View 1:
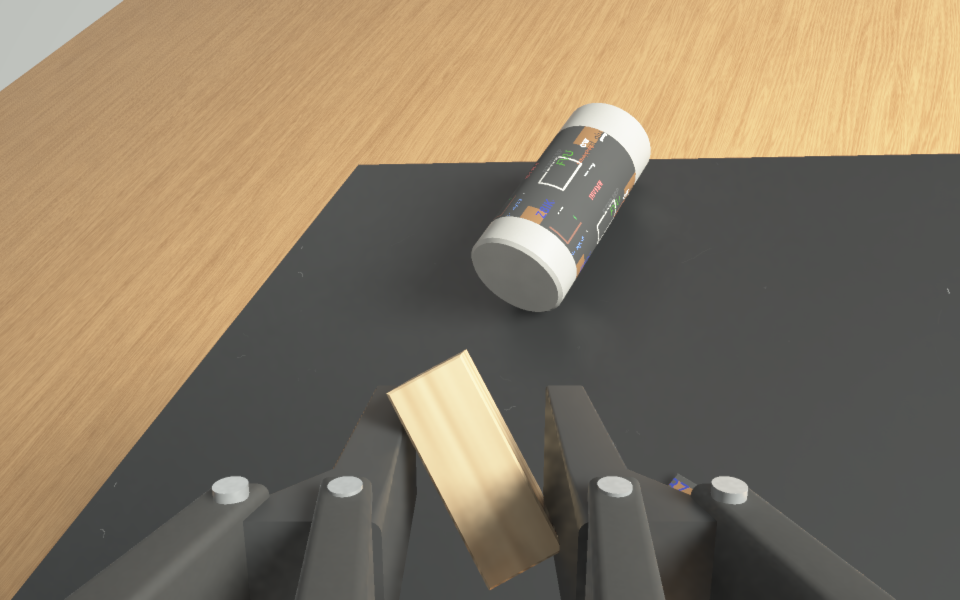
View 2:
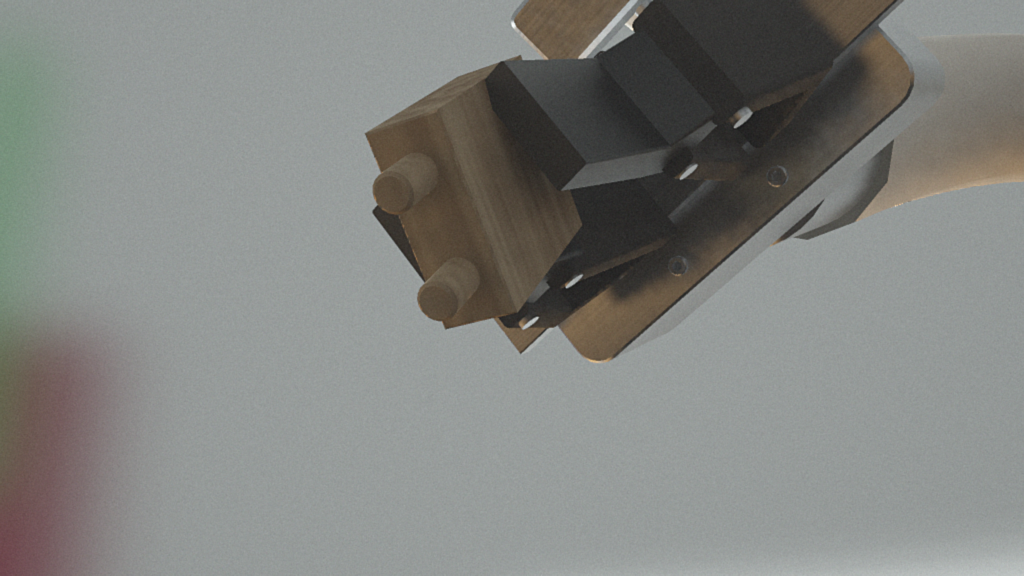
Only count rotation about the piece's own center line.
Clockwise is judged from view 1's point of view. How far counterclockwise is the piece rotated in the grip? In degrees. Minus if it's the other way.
28
